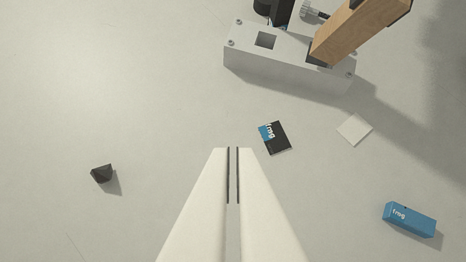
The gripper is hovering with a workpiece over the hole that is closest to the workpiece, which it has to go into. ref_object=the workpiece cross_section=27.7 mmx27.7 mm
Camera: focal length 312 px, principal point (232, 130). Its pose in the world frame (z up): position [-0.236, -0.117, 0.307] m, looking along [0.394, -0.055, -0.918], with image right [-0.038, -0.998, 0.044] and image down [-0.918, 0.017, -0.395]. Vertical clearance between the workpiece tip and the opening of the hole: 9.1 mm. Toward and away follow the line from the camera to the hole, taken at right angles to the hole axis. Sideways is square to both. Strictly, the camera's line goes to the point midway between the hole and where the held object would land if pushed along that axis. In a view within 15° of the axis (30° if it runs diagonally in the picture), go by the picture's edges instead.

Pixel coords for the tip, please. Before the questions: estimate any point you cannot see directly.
(323, 49)
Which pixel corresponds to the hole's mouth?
(321, 55)
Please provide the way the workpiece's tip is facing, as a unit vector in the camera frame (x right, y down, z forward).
[-0.26, 0.22, 0.94]
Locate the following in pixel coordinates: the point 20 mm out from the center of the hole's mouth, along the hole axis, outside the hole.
(327, 42)
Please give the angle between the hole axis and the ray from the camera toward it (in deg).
41°
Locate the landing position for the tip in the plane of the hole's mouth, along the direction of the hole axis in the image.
(320, 55)
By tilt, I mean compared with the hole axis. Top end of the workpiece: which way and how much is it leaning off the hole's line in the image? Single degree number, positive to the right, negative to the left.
16°
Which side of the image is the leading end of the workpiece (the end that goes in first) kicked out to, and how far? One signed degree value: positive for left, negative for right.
16°
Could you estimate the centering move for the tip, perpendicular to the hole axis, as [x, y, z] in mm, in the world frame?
[0.0, 0.0, 0.0]
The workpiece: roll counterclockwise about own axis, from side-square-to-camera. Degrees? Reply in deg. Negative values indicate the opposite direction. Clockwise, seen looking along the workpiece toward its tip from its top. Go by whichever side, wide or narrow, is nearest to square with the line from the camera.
28
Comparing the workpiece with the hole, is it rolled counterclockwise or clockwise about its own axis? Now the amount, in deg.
0°
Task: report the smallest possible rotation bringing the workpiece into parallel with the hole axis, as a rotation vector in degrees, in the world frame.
[-12, 10, 0]
